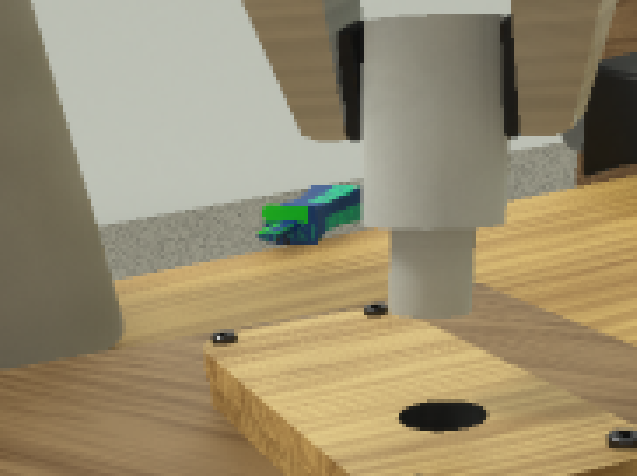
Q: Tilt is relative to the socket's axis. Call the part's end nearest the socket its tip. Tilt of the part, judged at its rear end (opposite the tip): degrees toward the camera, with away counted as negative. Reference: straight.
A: -7°
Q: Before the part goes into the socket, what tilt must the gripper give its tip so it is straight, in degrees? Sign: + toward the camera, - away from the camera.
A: -7°
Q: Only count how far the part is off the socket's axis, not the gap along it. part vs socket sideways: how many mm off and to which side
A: 2 mm, left
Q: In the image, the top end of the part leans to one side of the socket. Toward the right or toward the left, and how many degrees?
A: Toward the right, 3°
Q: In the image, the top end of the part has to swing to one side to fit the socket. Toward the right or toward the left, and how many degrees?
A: Toward the left, 3°
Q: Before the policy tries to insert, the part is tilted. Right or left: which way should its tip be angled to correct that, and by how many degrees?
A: Right, 3 degrees
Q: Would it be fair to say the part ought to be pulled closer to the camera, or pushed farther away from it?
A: pulled
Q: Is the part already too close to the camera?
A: No
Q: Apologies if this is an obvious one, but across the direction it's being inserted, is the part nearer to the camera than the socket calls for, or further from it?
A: further
